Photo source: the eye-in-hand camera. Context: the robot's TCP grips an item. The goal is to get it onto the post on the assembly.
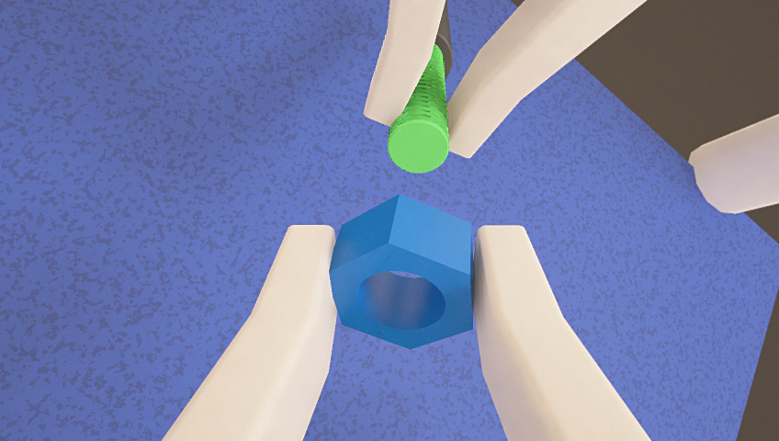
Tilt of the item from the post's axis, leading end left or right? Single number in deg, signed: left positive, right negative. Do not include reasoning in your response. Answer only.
-5.0
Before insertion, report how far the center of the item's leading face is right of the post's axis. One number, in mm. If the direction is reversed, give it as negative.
-1
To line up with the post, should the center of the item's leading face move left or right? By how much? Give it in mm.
1 mm right
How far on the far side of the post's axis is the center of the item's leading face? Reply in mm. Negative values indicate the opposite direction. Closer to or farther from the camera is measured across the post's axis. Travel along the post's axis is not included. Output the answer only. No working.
5
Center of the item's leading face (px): (409, 250)
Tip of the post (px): (418, 148)
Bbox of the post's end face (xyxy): [389, 122, 447, 172]
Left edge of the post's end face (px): (389, 147)
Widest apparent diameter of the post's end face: 58 px
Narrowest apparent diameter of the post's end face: 50 px
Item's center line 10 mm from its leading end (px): (403, 287)
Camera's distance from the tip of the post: 11.7 cm
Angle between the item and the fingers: 7.1 degrees
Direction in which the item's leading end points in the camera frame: [0.15, -0.64, 0.75]
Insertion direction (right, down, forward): [0.06, -0.64, 0.76]
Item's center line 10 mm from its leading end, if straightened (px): (407, 287)
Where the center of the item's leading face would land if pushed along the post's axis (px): (413, 165)
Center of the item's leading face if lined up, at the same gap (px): (415, 231)
